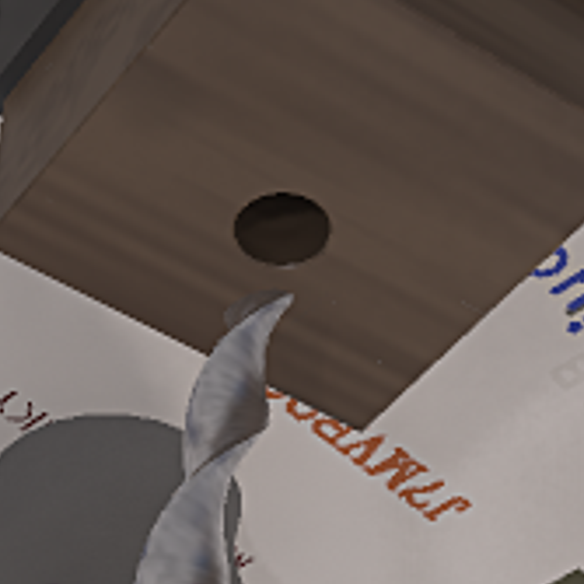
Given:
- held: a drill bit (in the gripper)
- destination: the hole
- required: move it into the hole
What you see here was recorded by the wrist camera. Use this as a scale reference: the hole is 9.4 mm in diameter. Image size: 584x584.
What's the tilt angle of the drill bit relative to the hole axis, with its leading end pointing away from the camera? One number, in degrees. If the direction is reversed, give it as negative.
3

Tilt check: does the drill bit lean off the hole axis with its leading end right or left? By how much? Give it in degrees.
11° right

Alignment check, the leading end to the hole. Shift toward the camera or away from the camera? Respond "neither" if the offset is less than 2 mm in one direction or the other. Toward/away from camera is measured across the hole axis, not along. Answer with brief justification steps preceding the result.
Leading end at (258, 306), hole at (282, 231)
Gap along the axis ≈ 14.4 mm
Pushed straight in, it lands at (258, 199)
Its miss has a component of 32.1 px toward the camera
Scale that way ≈ 7.86 px/mm
Offset = 32.1 / 7.86 = 4.1 mm
Final answer: Away

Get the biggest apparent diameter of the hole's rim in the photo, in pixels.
97

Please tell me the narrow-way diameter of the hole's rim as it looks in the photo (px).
72

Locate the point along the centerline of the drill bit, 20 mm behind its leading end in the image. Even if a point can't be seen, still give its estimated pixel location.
(213, 470)

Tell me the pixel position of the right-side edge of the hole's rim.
(330, 231)

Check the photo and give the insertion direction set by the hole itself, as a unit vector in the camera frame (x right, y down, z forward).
[0.01, -0.57, 0.82]

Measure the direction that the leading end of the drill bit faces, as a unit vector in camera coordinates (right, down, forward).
[0.19, -0.52, 0.83]
